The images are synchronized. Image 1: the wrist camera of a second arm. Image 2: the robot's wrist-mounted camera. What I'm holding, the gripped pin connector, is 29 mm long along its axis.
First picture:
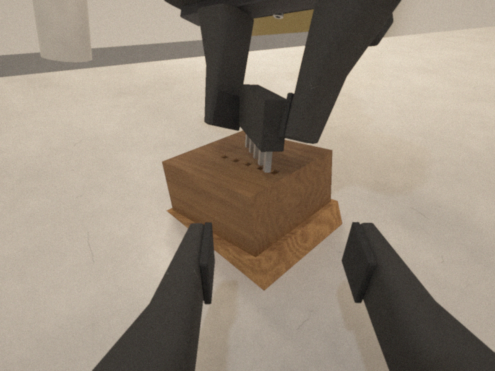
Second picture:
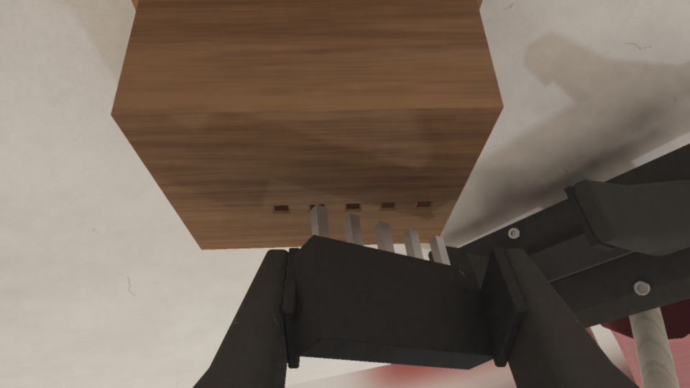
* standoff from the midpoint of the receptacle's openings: 4.4 mm
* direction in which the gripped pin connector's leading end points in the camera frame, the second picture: [-0.11, -0.80, 0.59]

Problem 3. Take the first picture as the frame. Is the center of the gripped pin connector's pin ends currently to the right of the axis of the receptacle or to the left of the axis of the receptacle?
right
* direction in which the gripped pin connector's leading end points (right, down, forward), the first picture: [-0.06, 0.91, 0.41]

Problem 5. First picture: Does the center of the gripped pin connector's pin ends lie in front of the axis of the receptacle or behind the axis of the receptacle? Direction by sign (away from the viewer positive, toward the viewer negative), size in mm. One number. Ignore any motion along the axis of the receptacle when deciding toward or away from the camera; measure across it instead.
-4.5
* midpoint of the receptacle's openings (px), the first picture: (247, 163)
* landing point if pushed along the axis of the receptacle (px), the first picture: (257, 166)
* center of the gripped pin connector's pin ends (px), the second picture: (381, 225)
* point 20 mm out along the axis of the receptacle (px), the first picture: (243, 121)

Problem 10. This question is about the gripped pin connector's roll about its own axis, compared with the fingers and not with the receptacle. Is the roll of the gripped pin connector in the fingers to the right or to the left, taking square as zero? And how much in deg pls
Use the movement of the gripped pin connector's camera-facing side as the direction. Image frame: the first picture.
left, 31 deg
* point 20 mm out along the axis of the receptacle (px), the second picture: (357, 295)
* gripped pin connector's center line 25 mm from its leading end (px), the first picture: (260, 100)
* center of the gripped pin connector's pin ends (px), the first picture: (256, 157)
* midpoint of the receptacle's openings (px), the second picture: (353, 207)

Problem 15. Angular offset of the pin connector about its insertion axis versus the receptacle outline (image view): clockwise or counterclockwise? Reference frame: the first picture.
clockwise
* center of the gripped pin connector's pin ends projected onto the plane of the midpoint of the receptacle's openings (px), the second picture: (380, 207)

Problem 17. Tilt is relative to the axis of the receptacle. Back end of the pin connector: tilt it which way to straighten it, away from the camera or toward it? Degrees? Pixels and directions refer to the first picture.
Toward the camera, 3°

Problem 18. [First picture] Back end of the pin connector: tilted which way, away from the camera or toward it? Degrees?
Away from the camera, 3°

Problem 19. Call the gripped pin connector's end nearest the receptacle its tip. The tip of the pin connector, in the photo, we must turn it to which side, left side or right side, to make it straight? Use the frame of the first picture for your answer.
right

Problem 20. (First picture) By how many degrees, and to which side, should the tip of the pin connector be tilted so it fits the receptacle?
9° to the right

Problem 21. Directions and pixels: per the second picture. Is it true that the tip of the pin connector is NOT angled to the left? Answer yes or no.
no
